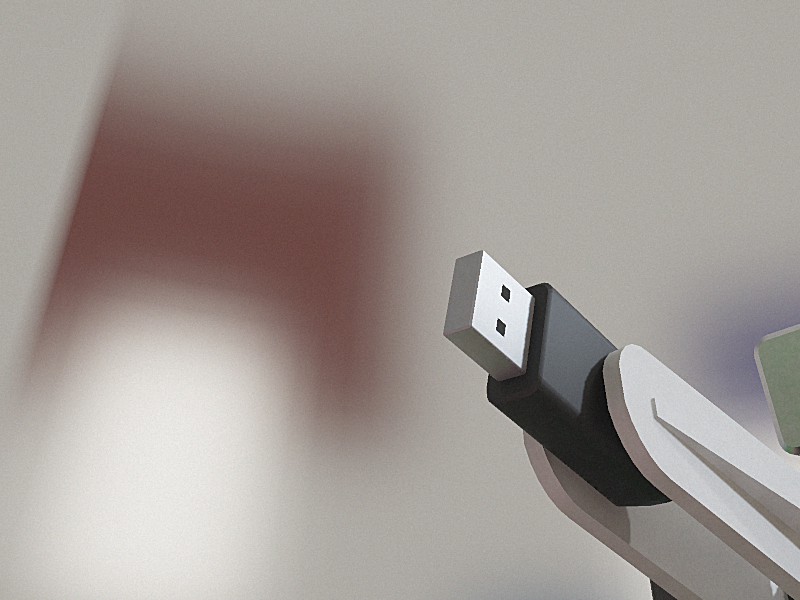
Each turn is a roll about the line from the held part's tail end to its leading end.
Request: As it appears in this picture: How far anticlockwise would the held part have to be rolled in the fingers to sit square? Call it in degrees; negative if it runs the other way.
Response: 10.4
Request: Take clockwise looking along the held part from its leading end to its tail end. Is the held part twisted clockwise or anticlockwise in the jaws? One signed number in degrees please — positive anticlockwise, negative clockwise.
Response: -10.4
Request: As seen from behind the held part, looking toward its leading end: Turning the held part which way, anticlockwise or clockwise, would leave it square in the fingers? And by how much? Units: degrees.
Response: Clockwise, 10.4°
